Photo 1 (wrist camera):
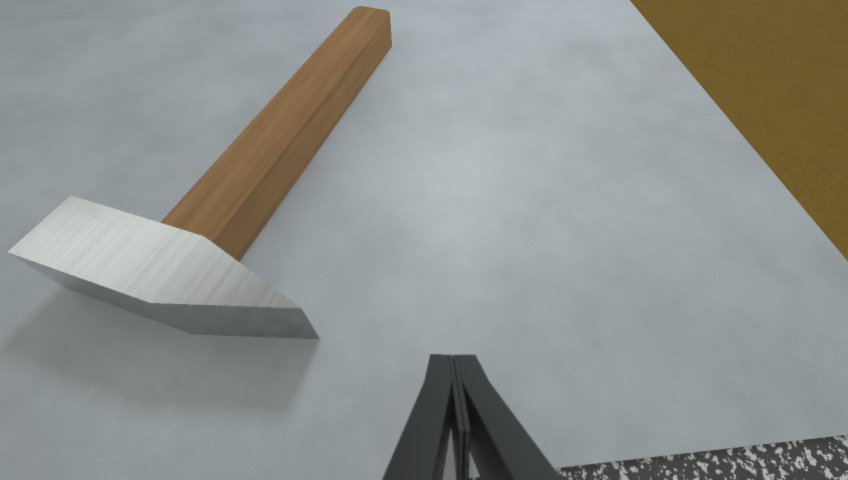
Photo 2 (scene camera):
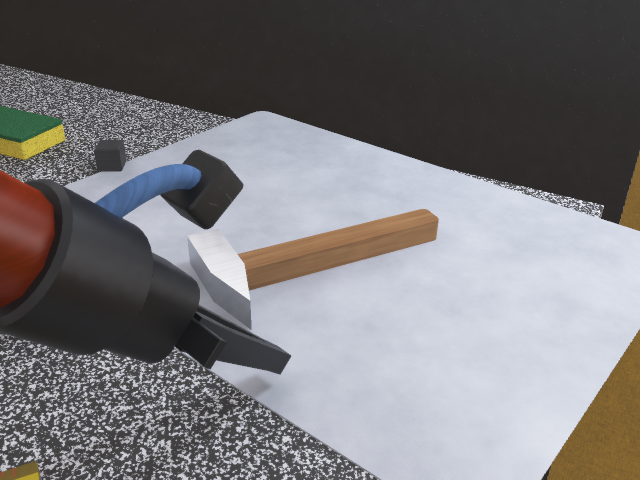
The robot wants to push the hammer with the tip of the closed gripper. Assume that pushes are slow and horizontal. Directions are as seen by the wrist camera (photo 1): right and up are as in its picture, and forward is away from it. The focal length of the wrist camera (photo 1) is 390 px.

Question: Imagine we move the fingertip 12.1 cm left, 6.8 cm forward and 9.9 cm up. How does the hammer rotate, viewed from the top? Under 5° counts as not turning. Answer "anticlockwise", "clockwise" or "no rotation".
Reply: anticlockwise
